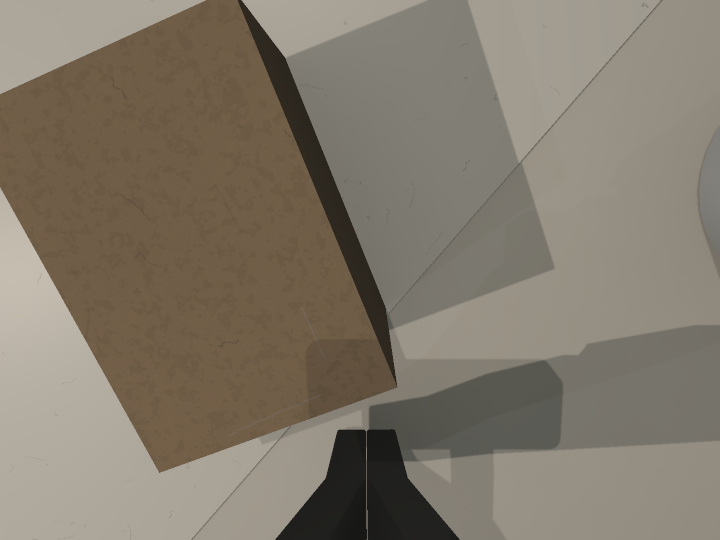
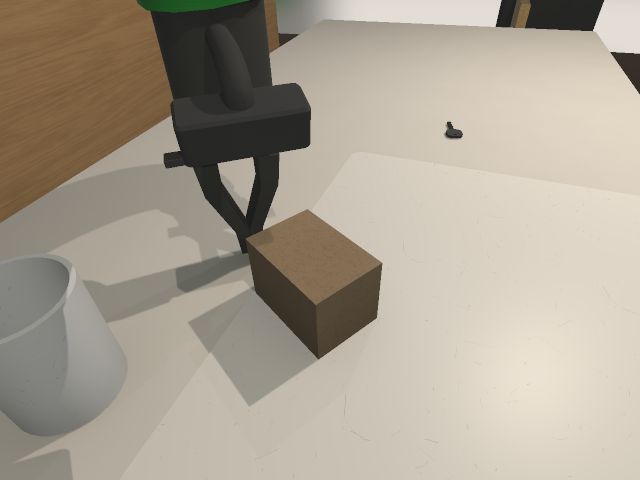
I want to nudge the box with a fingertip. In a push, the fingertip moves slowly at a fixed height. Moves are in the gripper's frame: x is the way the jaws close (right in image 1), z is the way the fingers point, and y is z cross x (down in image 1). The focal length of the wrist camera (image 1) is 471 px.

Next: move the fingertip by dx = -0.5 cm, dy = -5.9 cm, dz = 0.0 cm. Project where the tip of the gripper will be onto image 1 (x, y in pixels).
(348, 288)

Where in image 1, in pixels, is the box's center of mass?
(230, 236)

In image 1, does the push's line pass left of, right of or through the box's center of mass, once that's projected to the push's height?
Right of it

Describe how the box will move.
It slides, and turns counterclockwise by about 10° (seen from above).

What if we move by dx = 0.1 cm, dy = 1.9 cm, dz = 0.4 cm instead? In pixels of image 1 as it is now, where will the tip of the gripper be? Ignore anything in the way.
(369, 497)

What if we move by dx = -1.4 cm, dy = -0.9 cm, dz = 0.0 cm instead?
(323, 434)

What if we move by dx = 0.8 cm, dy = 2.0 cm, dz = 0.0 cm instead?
(389, 509)
